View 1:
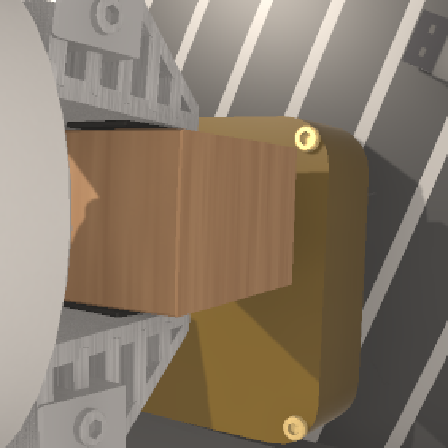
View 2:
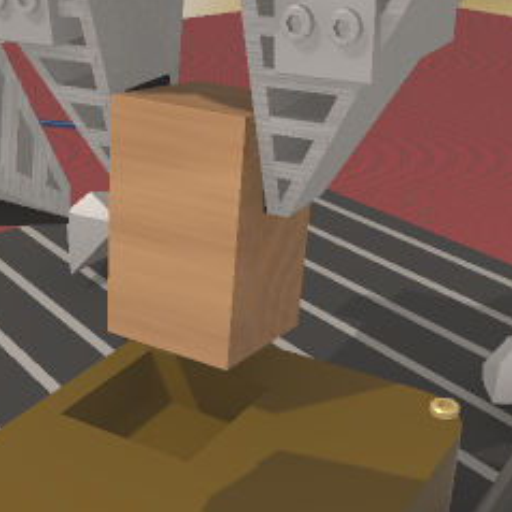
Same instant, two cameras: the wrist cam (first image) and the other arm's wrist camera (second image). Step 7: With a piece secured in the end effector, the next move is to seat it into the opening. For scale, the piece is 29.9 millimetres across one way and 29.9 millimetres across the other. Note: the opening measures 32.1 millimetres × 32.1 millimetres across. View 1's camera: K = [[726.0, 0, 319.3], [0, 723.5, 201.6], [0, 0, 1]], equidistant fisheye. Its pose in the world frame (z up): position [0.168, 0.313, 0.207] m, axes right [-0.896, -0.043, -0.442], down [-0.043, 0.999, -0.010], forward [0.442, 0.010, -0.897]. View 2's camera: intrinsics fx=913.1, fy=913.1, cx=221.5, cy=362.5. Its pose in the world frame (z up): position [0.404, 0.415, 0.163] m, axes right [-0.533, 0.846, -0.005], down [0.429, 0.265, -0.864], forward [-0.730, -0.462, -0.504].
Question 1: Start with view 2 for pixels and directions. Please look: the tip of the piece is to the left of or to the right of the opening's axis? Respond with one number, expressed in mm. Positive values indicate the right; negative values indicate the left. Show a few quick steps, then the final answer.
Tip at [204, 329], opening at [167, 400]
Gap along the axis ≈ 10.8 mm
Pushed straight in, it lands at [205, 372]
Its miss has a component of 38.7 px to the right
Scale that way ≈ 4.58 px/mm
Offset = 38.7 / 4.58 = 8.4 mm
So: 8.4

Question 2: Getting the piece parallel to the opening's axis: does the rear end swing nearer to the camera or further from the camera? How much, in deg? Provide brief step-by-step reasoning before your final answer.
If it were straight, the piece would be seen about 62° from end-on
It's seen about 67° from end-on
Its rear end leans 67 - 62 = 5° further from the camera, so its tip points nearer to the camera
So: 5 degrees nearer

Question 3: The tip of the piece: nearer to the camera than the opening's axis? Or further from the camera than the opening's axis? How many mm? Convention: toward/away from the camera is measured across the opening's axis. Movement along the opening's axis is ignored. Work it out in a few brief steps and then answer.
View 2: tip at [204, 329], opening at [167, 400]
View 1: tip at [233, 212], opening at [210, 208]
Let g be the gap along the axis, d the offset away from view 2's camera, and s the offset to the right in view 2
s ≈ 8.5 mm
In view 2 it looks 15.0 mm out along the axis: 0.84 g + 0.54 d - 0.01 s = 15.0
In view 1 it looks -5.3 mm out along the axis: 0.57 g - 0.69 d - 0.44 s = -5.3
Solving: g = 10.8 mm, d = 11.2 mm
So: 11.2 mm further

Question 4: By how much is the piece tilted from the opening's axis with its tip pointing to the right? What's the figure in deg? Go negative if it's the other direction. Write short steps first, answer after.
Tip at [204, 329]
30 mm back along its center line: [212, 194]
If it were straight, that would be at [202, 198]
The difference has a component of 10.9 px to the right
At about 4.93 px/mm, that's 10.9 / 4.93 = 2.2 mm
Its rear end leans asin(2.2 / 30) = 4° that way, so its tip points to the left
So: -4

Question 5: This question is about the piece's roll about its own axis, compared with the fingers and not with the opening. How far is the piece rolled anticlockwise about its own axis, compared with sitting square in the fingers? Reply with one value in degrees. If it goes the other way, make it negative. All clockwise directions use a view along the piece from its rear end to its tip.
0
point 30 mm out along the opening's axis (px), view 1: [131, 207]
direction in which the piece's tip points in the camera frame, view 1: [0.34, -0.01, 0.94]
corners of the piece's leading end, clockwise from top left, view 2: [107, 332], [186, 294], [297, 326], [226, 372]
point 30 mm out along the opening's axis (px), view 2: [161, 271]
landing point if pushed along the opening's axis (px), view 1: [258, 212]
